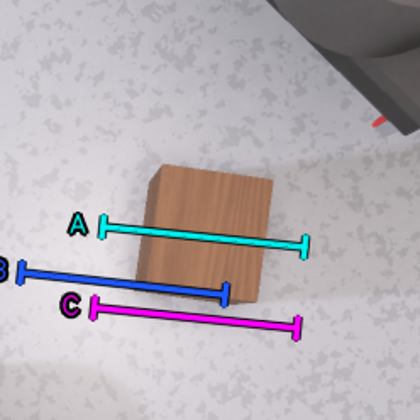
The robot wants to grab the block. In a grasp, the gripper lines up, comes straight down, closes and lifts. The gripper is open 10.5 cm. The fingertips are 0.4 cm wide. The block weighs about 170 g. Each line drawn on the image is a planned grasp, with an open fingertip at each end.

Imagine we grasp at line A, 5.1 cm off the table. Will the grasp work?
Yes.
